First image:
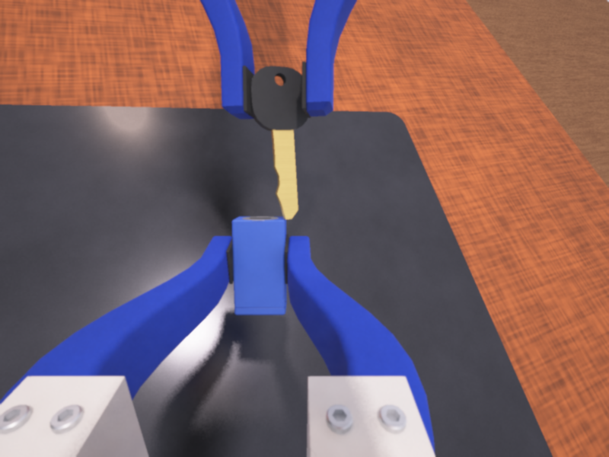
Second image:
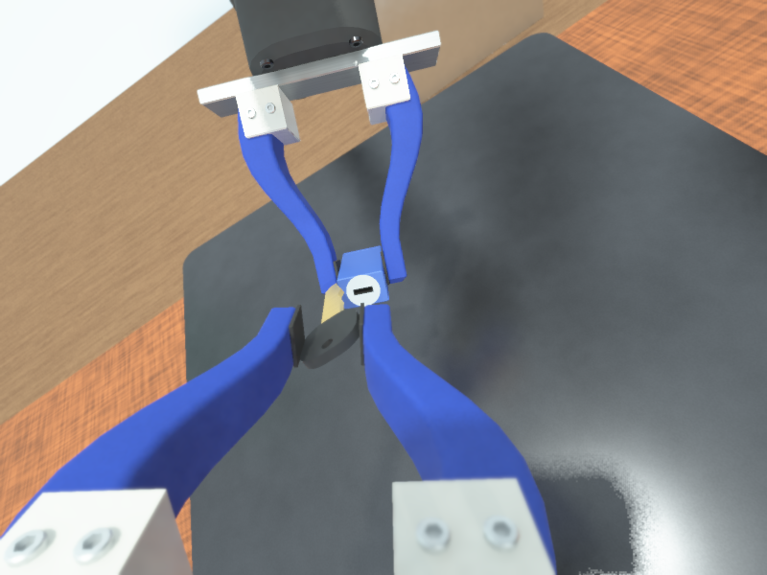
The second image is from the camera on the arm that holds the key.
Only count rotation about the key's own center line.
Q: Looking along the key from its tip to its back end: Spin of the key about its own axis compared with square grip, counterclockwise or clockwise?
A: Clockwise

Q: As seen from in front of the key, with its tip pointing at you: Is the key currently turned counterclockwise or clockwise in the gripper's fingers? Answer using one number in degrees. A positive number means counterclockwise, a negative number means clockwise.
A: -32

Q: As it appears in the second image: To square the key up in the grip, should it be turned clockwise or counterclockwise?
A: Clockwise

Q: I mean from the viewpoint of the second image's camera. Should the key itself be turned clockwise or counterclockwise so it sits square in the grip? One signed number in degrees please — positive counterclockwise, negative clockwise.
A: -32
